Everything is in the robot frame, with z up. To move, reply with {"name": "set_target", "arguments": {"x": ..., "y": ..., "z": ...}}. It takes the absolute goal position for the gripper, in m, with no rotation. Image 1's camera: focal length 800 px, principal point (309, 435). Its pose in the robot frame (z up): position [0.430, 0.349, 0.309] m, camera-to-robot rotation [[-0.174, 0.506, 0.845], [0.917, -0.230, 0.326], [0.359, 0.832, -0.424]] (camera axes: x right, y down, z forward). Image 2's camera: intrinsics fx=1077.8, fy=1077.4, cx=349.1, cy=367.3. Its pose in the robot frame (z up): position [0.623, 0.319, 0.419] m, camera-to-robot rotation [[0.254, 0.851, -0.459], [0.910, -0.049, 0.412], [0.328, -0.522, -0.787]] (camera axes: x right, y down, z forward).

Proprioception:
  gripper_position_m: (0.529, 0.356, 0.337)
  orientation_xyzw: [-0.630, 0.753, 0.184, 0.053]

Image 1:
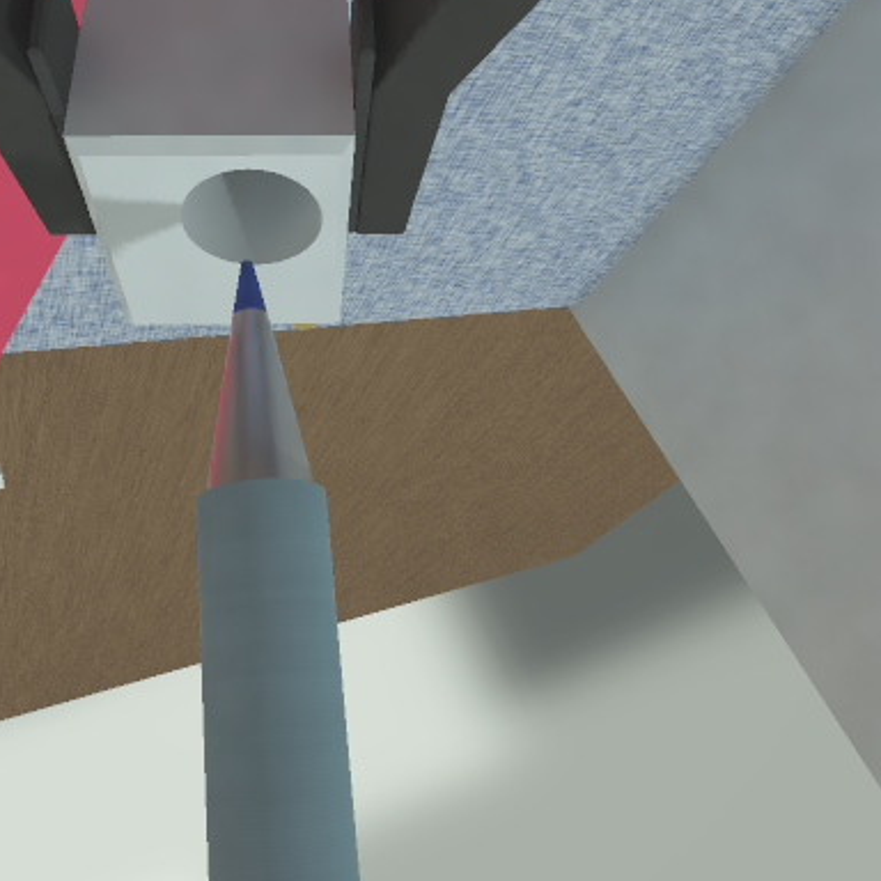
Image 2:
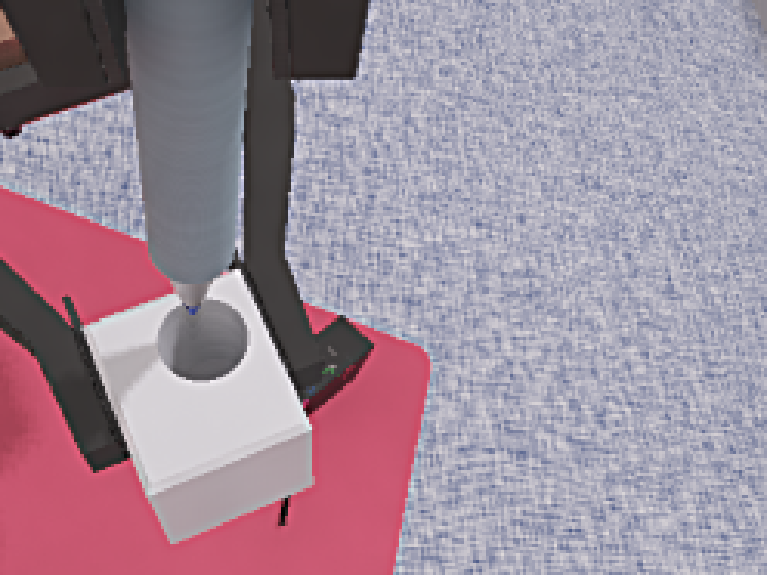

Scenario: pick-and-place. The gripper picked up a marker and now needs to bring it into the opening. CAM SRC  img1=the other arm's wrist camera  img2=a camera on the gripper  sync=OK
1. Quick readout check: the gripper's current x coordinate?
0.529

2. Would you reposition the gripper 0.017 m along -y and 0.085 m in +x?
{"name": "set_target", "arguments": {"x": 0.614, "y": 0.339, "z": 0.337}}
